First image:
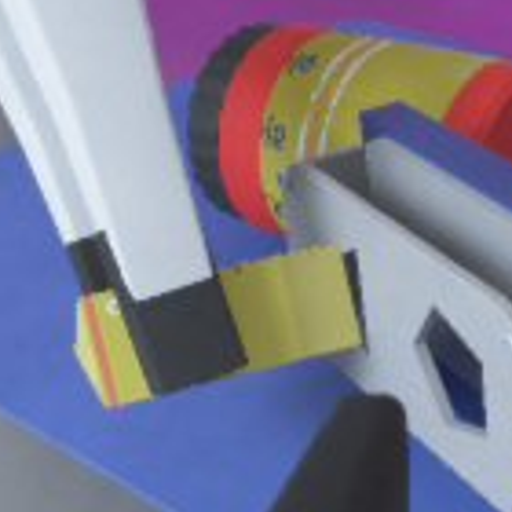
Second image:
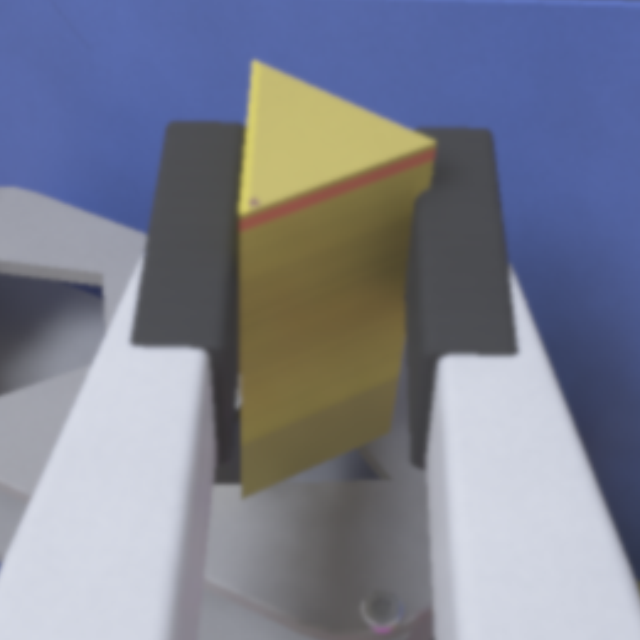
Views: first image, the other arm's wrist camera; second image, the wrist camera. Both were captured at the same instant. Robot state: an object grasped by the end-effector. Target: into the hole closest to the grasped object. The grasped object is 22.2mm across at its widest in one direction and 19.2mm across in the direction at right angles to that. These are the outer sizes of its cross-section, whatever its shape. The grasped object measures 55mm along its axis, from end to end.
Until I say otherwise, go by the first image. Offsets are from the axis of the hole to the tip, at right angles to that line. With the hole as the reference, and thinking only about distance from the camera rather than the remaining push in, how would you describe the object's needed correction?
Closer to the camera
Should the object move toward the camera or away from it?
toward
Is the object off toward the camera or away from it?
away
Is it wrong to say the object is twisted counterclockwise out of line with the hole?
No
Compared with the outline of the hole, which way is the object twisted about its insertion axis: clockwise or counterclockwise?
It's twisted counterclockwise.
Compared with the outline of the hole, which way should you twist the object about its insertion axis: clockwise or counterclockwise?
Twist it clockwise.
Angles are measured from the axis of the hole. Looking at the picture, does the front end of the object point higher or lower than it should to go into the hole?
lower
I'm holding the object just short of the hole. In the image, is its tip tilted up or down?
Down
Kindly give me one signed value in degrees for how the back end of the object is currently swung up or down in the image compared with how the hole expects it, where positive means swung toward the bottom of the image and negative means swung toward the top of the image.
-6°
